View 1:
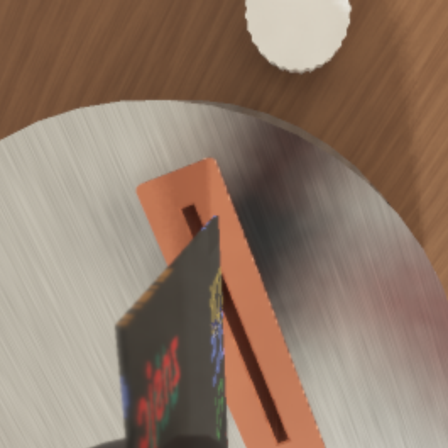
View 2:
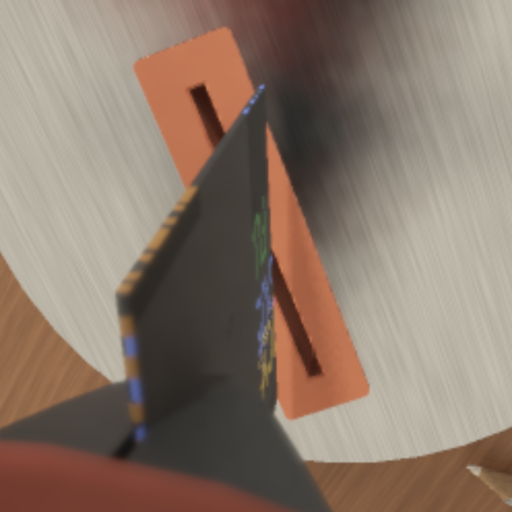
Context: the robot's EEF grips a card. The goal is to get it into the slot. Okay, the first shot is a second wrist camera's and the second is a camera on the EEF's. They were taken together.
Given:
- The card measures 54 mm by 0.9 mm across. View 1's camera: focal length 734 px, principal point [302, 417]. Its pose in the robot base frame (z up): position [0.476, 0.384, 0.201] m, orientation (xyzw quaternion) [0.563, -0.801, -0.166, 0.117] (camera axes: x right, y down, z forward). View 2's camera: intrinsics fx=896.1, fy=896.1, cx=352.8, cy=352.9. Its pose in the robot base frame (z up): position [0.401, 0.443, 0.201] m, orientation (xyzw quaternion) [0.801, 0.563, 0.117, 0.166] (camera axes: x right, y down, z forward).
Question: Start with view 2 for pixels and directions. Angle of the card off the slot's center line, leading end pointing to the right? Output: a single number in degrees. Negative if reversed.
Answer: 0
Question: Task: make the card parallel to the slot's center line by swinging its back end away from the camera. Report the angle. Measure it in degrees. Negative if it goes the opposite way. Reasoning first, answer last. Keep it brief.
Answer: Leading end at [269, 252]
30 mm back along its center line: [246, 325]
If it were straight, that would be at [250, 317]
The difference has a component of 8.4 px further from the camera
At about 6.82 px/mm, that's 8.4 / 6.82 = 1.2 mm
Its back end leans asin(1.2 / 30) = 2° that way, so its leading end points nearer to the camera
Final answer: -2
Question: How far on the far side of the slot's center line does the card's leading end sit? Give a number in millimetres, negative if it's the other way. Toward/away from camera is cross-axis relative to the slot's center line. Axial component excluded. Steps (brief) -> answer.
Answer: View 2: leading end at [269, 252], slot at [260, 241]
View 1: leading end at [222, 351], slot at [238, 332]
Let g be the gap along the axis, d the offset away from view 2's camera, and s the offset to the right in view 2
s ≈ 2.1 mm
In view 2 it looks 1.3 mm out along the axis: 0.3 g + 0.95 d - 0.02 s = 1.3
In view 1 it looks 4.7 mm out along the axis: 0.3 g - 0.95 d - 0.04 s = 4.7
Solving: g = 10.2 mm, d = -1.8 mm
Final answer: -1.8
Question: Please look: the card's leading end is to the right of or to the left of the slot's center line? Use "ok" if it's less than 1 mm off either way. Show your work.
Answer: Leading end at [269, 252], slot at [260, 241]
Gap along the axis ≈ 10.2 mm
Pushed straight in, it lands at [274, 235]
Its miss has a component of 11.8 px to the right
Scale that way ≈ 5.7 px/mm
Offset = 11.8 / 5.7 = 2.1 mm
Final answer: Right
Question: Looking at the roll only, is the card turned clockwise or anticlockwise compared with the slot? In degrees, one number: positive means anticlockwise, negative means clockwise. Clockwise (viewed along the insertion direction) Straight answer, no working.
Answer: -20
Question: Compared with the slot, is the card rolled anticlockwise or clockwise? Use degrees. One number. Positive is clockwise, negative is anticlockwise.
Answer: 20
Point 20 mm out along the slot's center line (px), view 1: [229, 362]
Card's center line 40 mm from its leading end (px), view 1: [200, 424]
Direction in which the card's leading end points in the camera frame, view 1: [-0.02, -0.36, 0.93]
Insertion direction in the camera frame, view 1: [0.00, -0.40, 0.92]
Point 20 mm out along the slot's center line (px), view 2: [247, 277]
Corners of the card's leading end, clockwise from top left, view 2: [259, 94], [265, 94], [277, 389], [272, 389]
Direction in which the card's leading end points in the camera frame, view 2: [0.02, -0.43, 0.90]
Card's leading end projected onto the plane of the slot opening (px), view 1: [226, 336]
